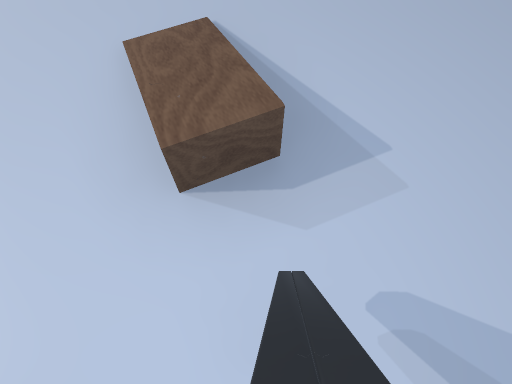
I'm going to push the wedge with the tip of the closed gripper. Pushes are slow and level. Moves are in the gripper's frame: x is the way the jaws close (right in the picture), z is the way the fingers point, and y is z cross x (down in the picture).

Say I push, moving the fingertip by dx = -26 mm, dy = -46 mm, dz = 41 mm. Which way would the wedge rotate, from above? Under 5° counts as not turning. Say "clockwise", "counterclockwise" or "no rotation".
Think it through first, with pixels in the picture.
The push goes from (290, 280) to (215, 118).
In the picture, it goes mostly up.
The center of mass is at (201, 99). Projected to the push's height, it's at (197, 79).
The push's line passes through the center of mass.
Pushing up, through the center of mass, slides it with almost no turn.
Answer: no rotation
